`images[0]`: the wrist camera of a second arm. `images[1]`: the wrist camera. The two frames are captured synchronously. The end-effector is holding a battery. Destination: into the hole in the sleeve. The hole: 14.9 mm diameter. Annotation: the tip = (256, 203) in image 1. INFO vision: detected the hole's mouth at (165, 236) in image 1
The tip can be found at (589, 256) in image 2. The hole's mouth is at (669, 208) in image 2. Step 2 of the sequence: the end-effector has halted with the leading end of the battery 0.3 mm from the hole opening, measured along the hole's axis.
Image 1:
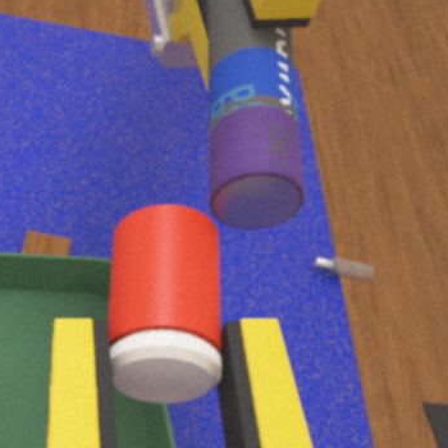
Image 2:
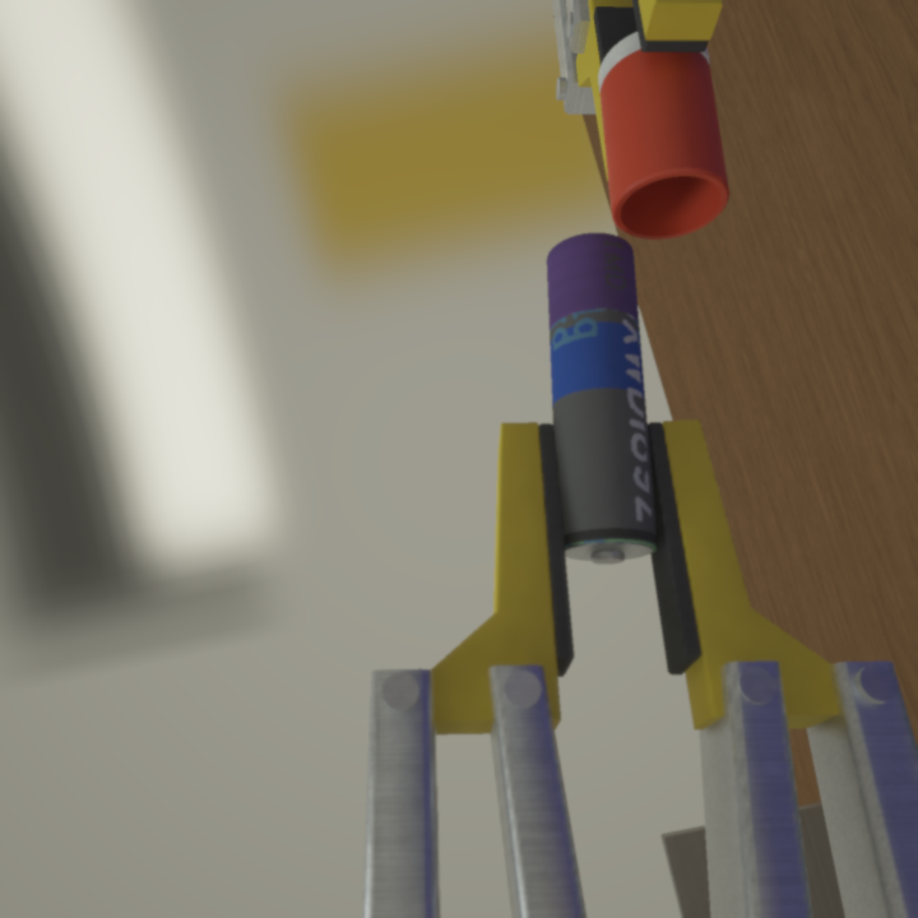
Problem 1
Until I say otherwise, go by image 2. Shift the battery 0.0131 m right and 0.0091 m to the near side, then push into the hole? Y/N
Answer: Yes. It's already straight, so go ahead.
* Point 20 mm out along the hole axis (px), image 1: (167, 148)
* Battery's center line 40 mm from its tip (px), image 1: (248, 28)
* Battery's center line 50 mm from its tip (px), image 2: (607, 552)
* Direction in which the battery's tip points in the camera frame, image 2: [0.00, -0.95, 0.32]
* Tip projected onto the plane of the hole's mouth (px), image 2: (589, 254)
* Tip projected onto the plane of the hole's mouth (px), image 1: (256, 205)
